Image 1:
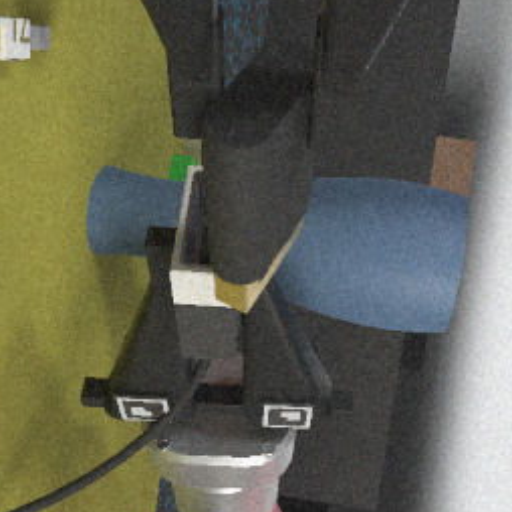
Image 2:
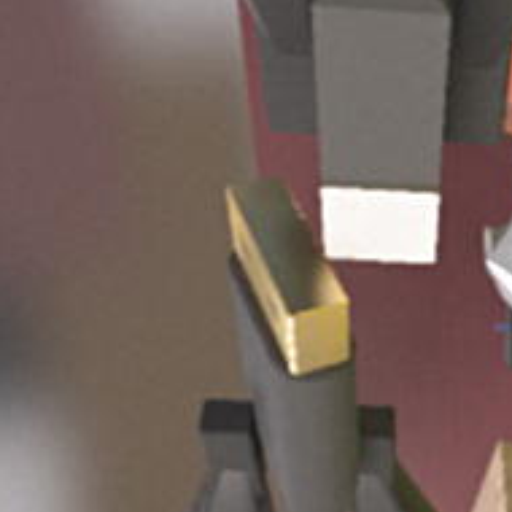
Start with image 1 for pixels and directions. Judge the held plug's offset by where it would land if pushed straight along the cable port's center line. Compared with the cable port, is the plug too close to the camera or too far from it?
Too close
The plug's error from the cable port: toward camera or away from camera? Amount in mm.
Toward camera, 14 mm.
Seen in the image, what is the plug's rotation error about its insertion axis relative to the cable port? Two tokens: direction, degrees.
clockwise 25.1
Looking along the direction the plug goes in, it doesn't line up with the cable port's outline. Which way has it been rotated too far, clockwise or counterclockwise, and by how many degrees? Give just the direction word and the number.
clockwise 25.1
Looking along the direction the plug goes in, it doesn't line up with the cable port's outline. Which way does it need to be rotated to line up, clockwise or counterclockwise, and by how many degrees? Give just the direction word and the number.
counterclockwise 25.1
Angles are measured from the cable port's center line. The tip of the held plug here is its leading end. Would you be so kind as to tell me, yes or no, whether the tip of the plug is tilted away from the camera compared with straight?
Yes
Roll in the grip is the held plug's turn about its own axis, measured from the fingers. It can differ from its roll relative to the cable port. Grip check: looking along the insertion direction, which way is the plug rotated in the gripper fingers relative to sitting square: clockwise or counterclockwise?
Clockwise
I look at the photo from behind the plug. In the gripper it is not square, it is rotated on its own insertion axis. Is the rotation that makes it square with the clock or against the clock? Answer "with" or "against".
against
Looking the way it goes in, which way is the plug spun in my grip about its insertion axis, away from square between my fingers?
Clockwise
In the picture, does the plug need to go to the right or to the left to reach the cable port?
It needs to go to the left.
